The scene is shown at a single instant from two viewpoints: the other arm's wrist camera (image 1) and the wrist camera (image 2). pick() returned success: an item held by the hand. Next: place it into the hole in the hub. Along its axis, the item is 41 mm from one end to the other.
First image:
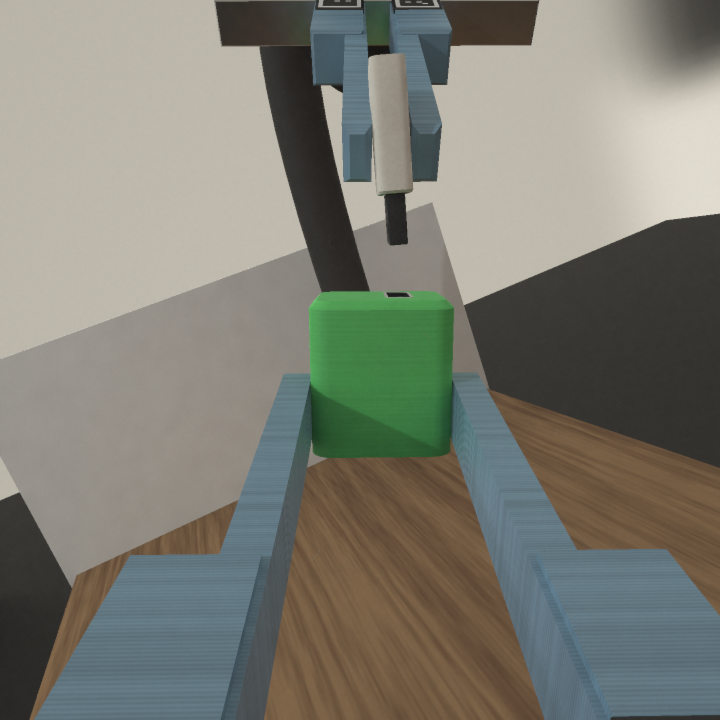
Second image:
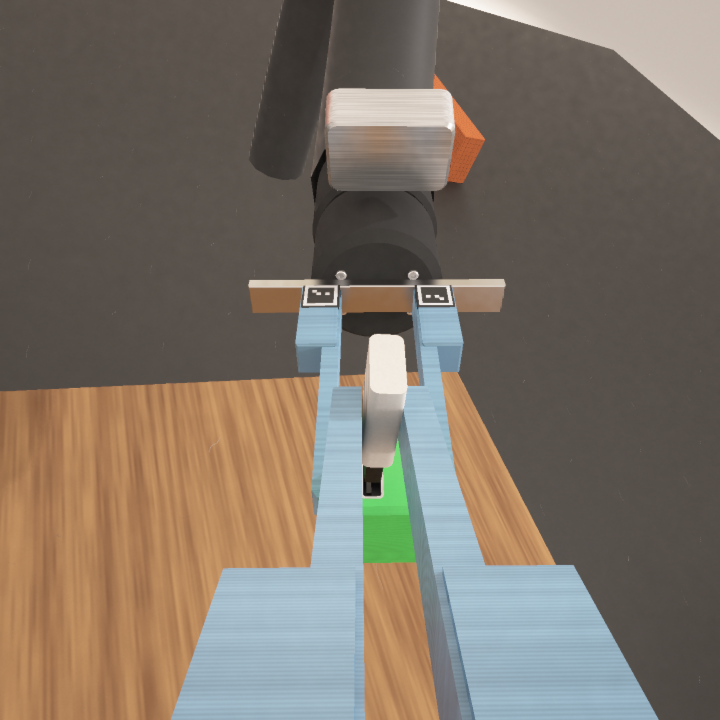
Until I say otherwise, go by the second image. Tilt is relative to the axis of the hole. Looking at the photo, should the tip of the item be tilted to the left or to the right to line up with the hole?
To the right.
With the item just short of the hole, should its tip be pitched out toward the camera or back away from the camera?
Back away from the camera
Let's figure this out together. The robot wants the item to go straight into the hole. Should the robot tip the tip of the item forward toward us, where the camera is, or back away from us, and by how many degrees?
Back away from us, 2 degrees.
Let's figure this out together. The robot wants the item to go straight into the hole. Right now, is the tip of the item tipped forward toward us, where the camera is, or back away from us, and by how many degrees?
Forward toward us, 2 degrees.
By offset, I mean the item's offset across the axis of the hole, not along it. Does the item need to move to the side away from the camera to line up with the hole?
Yes
